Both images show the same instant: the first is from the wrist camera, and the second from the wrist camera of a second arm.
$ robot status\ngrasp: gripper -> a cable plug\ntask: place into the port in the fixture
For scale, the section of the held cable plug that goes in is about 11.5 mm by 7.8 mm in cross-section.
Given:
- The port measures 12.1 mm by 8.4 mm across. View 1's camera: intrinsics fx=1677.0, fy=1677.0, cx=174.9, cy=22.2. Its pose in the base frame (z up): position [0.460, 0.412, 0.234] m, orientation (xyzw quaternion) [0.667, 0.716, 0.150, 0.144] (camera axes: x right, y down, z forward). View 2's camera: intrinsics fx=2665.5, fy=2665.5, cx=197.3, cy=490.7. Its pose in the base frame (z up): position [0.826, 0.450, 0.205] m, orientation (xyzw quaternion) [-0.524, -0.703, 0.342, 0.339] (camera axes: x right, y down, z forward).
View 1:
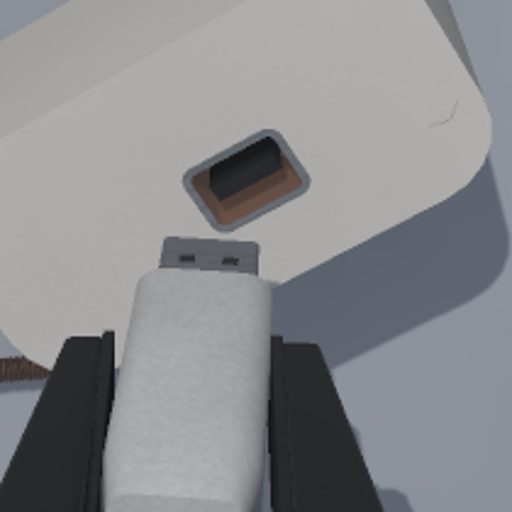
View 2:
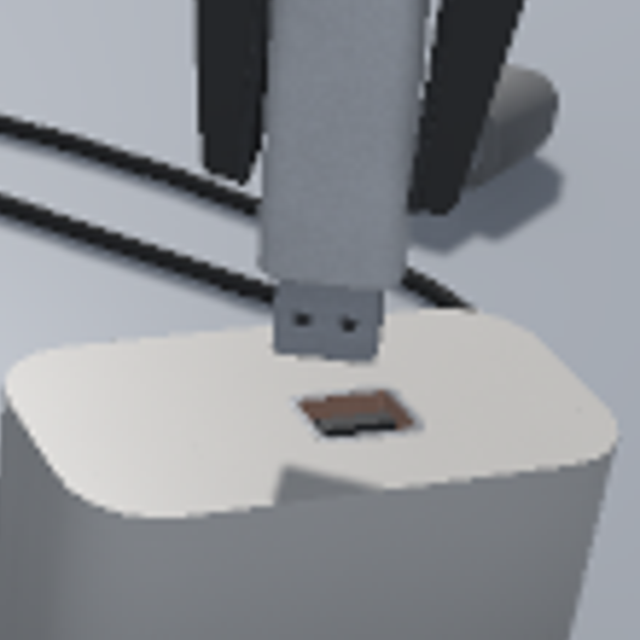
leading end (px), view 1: (210, 265)
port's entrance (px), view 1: (246, 181)
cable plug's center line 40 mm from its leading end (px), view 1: (182, 487)
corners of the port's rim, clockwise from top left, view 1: (187, 178), (270, 133), (304, 184), (222, 228)
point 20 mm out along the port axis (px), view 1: (251, 268)
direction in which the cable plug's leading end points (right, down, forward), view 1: [0.09, -0.41, 0.91]
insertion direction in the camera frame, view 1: [0.01, -0.41, 0.91]
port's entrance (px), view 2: (356, 414)
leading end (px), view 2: (327, 343)
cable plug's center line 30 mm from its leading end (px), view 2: (344, 93)
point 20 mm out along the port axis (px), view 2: (384, 260)
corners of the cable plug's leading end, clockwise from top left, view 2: (281, 321), (382, 332), (374, 366), (270, 354)
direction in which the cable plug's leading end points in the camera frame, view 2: [-0.04, 0.84, 0.54]
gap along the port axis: 11 mm
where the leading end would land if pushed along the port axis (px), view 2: (312, 429)
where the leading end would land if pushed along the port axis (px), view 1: (209, 217)

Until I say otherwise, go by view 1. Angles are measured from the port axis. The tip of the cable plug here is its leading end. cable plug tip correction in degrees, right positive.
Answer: -5

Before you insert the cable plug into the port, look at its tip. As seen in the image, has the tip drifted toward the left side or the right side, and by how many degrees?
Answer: The right side, 5 degrees

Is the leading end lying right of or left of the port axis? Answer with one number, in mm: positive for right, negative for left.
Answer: -5

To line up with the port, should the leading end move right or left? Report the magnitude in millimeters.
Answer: right, 5 mm

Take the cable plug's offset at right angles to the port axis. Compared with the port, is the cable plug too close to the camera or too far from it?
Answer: Too far

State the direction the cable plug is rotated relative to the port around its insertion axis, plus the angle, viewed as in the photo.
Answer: clockwise, 33°

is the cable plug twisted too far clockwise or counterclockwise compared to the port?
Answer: clockwise

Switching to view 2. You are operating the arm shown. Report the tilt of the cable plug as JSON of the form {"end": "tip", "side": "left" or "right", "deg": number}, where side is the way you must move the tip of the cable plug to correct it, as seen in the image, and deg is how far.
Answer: {"end": "tip", "side": "left", "deg": 5}

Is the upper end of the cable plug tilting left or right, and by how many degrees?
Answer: Left, 5 degrees
